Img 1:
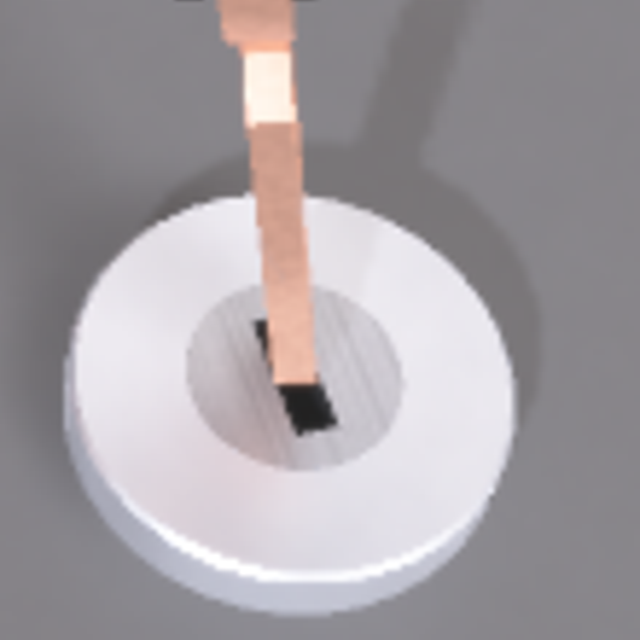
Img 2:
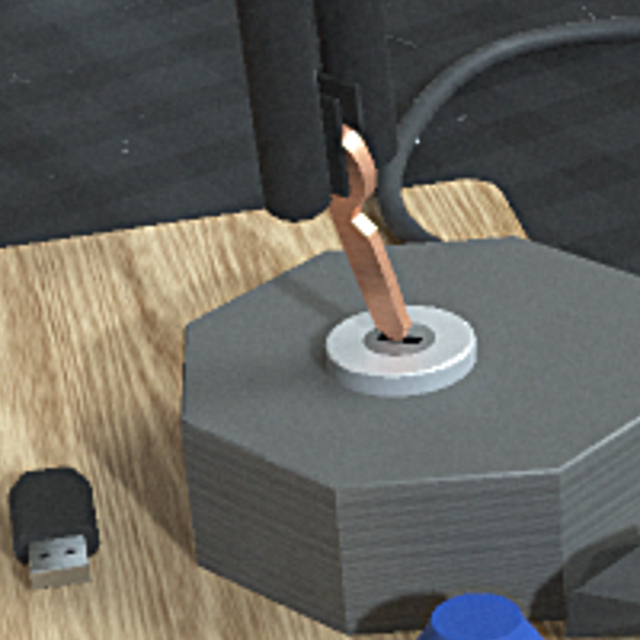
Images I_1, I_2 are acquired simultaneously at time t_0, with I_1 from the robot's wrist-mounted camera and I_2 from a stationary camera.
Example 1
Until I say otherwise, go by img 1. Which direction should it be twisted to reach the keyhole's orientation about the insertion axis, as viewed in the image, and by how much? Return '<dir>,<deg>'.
counterclockwise,19
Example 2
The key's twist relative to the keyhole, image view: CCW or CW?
CW
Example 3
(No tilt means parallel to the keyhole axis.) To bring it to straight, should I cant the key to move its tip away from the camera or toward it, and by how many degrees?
Tip away from the camera, 7°
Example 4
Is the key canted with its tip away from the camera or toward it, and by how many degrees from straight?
Tip toward the camera, 7°
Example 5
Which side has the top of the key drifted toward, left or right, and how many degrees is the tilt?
Left, 14°
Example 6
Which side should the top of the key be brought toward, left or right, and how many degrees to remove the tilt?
Right, 14°
